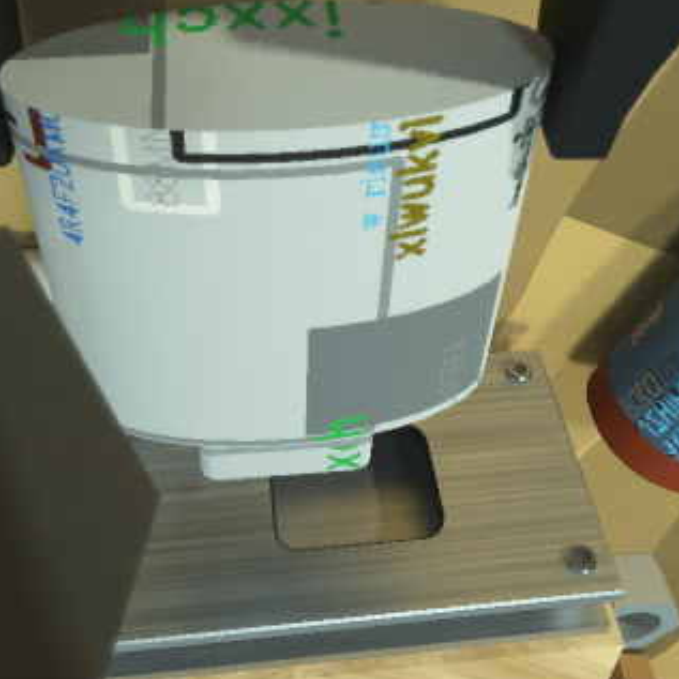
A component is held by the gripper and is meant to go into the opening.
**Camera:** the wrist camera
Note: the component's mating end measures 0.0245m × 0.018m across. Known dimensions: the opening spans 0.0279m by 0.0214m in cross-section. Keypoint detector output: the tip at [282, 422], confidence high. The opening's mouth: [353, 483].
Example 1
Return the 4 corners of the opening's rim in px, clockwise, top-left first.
[268, 436], [420, 423], [446, 534], [278, 550]

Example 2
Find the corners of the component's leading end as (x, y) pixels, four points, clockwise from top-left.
[203, 378], [351, 368], [367, 468], [205, 481]

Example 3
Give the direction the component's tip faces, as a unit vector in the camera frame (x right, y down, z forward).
[0.00, 0.74, 0.67]

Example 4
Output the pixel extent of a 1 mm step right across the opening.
5.8

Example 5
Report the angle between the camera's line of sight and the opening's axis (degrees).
31°

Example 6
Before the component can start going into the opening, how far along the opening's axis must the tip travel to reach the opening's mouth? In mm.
29.0 mm

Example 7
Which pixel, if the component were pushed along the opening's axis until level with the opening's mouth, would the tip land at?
[283, 522]

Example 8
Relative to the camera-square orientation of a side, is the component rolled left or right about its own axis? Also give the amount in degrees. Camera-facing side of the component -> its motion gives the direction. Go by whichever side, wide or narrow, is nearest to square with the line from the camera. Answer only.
right, 4°

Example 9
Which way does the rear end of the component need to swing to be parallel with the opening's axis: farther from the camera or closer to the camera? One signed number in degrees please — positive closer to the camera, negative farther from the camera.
-3

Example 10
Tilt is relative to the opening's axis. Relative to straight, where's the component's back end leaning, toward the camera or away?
It's leaning toward the camera.

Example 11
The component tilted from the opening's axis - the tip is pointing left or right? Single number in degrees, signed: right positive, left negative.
-1

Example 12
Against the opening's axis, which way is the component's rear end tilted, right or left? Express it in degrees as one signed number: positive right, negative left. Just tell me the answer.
1

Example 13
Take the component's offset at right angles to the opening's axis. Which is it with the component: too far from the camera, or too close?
Too close to the camera, 7.8 mm.

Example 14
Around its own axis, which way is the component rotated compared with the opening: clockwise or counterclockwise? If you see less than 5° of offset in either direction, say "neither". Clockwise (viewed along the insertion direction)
neither

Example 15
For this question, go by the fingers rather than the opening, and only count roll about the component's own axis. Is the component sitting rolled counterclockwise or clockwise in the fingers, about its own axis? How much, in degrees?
counterclockwise, 4°
